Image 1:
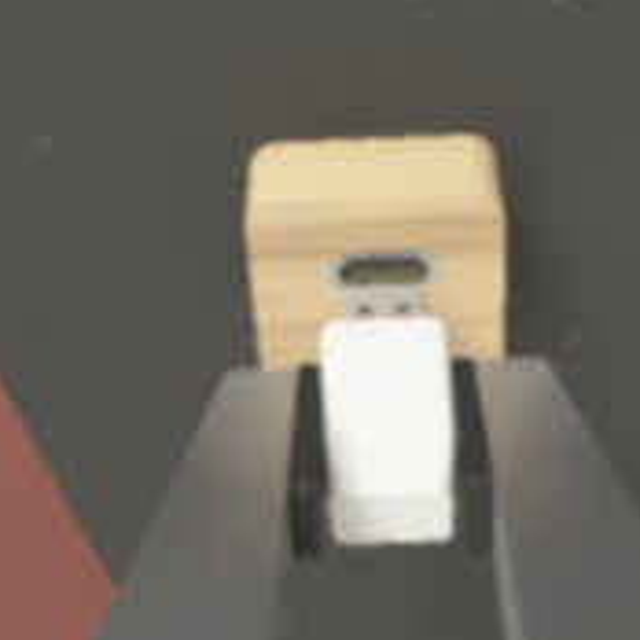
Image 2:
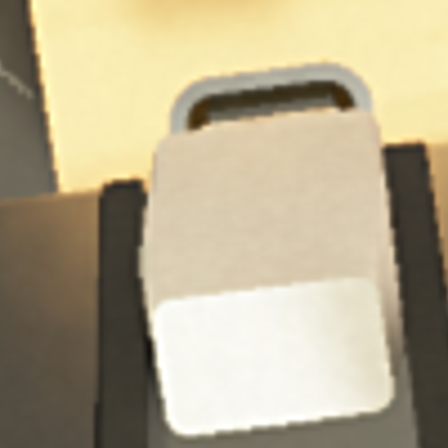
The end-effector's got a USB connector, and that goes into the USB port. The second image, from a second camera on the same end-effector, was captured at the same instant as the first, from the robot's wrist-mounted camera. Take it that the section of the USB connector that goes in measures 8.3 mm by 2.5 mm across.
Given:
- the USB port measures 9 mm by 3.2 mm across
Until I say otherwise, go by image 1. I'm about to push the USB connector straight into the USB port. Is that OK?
Yes. It's lined up and straight, so push it straight in.
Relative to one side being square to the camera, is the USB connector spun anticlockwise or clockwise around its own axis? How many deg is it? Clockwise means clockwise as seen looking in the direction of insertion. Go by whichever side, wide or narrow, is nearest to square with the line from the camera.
0°
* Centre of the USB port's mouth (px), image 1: (384, 272)
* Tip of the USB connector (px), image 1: (383, 296)
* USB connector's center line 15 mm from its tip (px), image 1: (387, 406)
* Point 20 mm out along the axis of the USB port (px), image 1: (390, 418)
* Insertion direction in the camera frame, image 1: [0.00, -0.60, 0.80]
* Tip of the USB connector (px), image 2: (274, 137)
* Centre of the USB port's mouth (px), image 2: (271, 116)
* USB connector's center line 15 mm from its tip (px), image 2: (273, 244)
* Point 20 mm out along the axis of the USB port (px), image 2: (269, 257)
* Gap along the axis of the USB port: 3.5 mm
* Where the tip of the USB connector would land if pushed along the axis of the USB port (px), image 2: (274, 115)
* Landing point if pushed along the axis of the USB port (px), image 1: (382, 272)
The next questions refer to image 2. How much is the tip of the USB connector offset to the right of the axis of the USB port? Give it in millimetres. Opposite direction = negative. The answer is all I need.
0.2
